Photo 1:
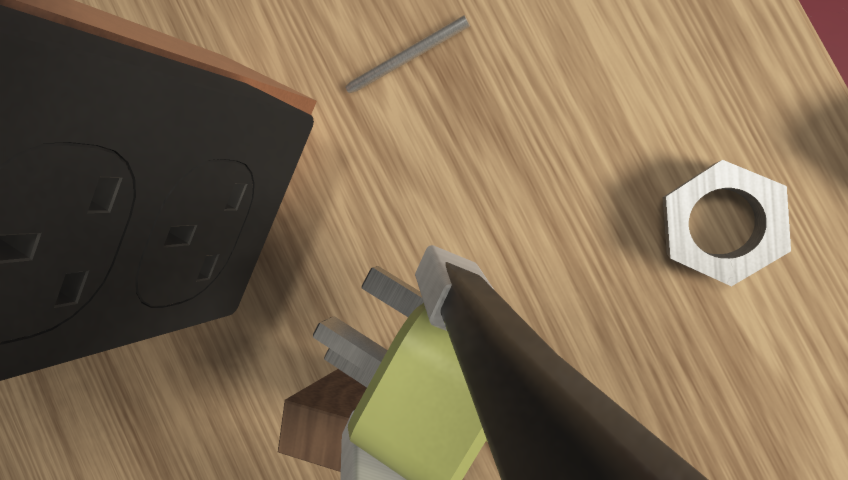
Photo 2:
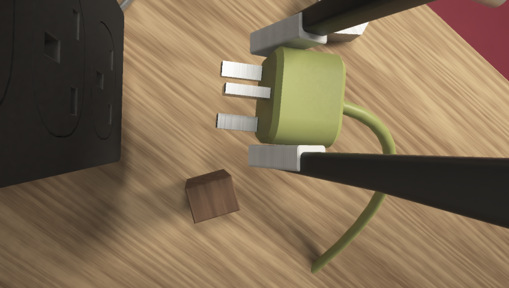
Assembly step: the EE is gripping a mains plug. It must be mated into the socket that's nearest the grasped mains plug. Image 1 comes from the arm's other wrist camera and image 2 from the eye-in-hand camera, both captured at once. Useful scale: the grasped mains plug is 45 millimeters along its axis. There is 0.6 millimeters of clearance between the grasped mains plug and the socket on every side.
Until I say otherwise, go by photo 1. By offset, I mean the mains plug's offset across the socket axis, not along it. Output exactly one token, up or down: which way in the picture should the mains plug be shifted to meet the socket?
up

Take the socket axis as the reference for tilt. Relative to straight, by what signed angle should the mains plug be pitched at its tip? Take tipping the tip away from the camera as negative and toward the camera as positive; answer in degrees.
-4°

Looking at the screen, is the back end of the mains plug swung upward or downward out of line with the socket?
downward

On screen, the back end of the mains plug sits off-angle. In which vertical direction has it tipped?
Down

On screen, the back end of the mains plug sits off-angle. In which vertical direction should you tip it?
Up
